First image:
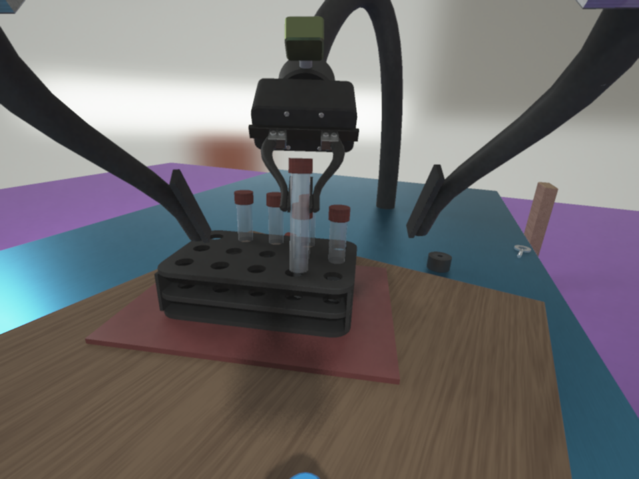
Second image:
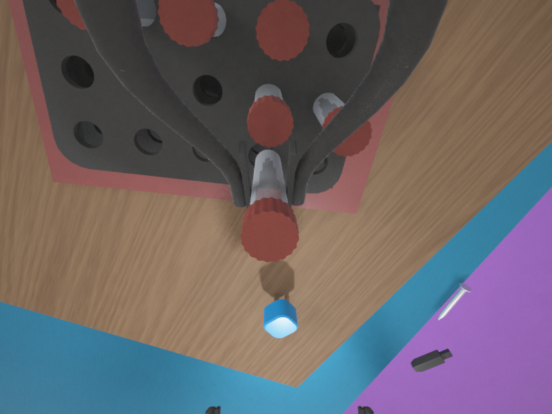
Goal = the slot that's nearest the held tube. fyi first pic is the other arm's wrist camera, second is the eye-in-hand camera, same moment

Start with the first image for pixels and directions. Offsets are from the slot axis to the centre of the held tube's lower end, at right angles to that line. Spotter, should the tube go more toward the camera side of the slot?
No
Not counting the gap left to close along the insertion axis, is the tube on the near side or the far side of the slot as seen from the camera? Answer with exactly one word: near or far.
near
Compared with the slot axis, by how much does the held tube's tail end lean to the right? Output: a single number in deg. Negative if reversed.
0
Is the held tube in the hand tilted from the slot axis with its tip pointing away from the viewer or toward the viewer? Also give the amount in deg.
Toward, 7°
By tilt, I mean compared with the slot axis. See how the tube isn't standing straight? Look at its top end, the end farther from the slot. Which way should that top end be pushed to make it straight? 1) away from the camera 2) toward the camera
2
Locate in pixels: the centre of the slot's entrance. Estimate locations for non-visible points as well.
[294, 272]
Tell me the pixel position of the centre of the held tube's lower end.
[298, 270]
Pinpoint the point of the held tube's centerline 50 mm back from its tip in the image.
[299, 213]
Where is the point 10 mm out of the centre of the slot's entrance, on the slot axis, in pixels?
[294, 262]
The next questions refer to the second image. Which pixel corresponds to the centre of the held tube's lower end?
[268, 161]
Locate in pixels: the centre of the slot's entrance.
[261, 156]
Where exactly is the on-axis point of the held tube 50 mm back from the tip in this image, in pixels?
[268, 190]
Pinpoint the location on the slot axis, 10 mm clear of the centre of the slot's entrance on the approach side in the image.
[261, 162]
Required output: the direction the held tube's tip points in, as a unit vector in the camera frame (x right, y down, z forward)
[-0.03, -0.40, 0.92]
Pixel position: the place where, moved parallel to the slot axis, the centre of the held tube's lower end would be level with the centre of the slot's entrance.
[268, 159]
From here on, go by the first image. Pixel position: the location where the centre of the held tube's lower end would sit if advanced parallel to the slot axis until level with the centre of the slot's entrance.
[298, 273]
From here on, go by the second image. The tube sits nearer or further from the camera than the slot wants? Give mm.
Further, 2 mm.
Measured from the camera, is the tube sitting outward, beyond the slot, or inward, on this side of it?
Outward
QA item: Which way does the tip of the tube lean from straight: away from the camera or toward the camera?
The tip leans 7° away from the camera.
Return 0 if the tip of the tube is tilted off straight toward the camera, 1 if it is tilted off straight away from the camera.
1
